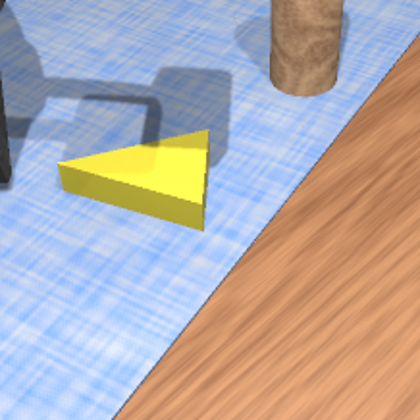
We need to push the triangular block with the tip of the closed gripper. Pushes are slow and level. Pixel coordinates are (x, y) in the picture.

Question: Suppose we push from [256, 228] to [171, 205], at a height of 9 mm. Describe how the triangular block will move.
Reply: It slides, and turns clockwise by about 20° (seen from above).
